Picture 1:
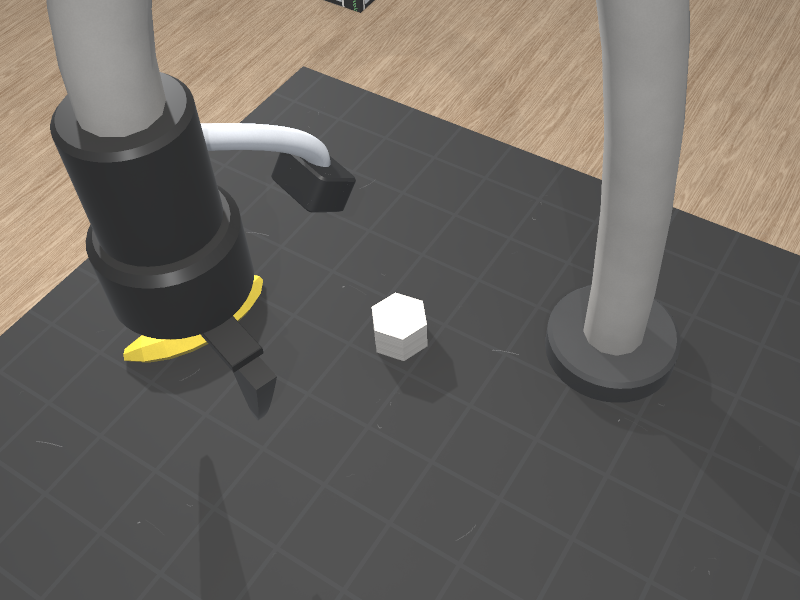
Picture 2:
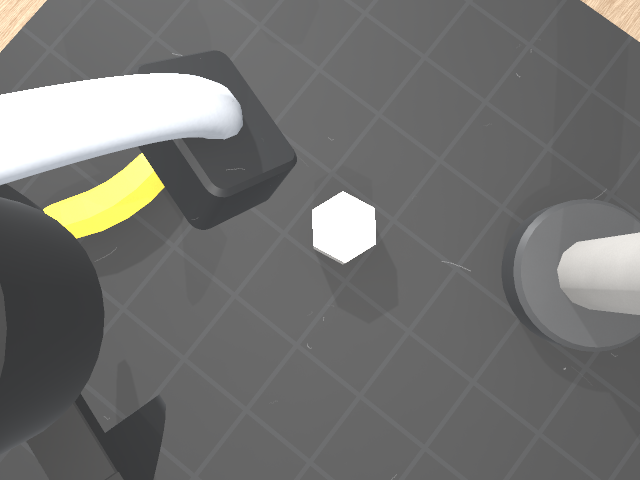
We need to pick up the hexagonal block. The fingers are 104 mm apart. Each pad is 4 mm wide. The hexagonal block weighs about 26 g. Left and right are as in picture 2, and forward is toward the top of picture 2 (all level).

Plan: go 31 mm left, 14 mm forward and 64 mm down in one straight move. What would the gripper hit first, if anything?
The banana
